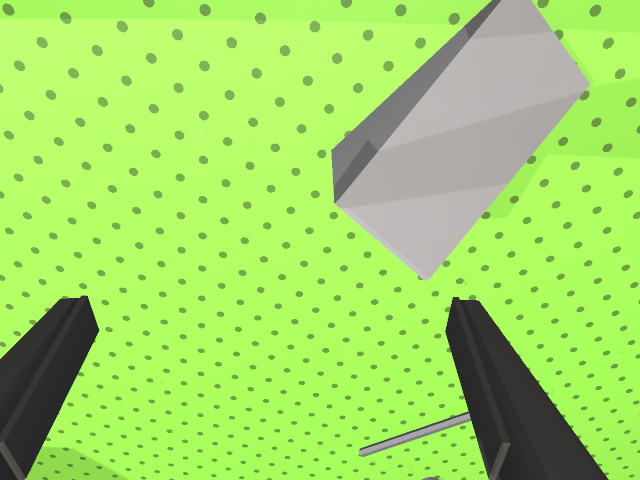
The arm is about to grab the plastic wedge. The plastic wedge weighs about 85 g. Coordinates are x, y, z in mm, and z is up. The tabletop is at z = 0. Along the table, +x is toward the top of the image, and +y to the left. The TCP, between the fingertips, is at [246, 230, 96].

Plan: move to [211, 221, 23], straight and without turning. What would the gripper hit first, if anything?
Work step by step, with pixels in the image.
Path of the gripper's tip: [272, 313] to [314, 251]
Height above the table: 96 mm to 23 mm
After 61 mm, a finger hits the plastic wedge at [424, 274].
Answer: The plastic wedge

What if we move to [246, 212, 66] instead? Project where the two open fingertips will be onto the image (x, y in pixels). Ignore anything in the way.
[197, 239] and [489, 241]

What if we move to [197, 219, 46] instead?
[206, 315] and [429, 316]

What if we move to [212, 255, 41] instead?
[106, 277] and [336, 278]
